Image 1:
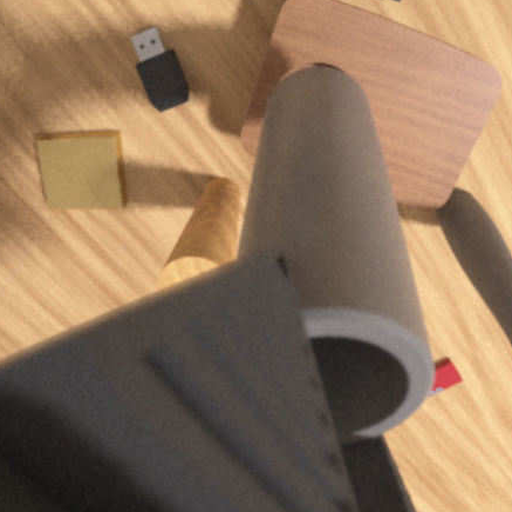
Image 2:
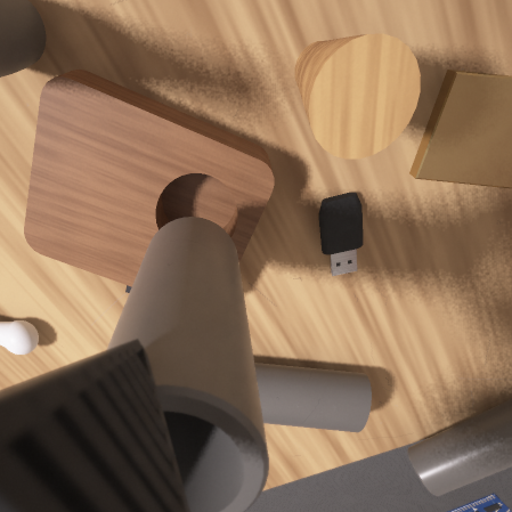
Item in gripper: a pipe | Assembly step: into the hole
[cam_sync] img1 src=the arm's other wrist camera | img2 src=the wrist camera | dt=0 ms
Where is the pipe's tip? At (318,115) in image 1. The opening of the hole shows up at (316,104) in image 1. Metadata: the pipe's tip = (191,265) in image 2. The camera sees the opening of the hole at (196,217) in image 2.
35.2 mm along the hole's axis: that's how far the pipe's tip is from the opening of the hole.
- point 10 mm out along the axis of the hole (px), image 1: (316,111)
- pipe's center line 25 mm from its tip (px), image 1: (319,149)
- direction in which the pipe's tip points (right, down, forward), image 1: [-0.04, -0.68, 0.73]
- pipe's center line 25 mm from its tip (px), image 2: (188,290)
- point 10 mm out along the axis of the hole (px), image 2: (195,226)
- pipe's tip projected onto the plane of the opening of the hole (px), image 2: (197,229)
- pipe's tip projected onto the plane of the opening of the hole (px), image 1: (314,91)

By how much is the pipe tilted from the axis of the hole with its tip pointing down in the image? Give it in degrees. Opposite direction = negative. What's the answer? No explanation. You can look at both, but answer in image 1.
-6

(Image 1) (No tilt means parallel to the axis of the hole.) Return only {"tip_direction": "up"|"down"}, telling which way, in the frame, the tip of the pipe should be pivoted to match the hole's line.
{"tip_direction": "down"}

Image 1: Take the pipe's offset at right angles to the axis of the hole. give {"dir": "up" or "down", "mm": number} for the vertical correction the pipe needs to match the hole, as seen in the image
{"dir": "down", "mm": 5}

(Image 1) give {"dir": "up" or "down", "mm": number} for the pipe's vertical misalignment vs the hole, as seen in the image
{"dir": "up", "mm": 5}

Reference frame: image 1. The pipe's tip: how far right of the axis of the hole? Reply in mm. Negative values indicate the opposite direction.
0
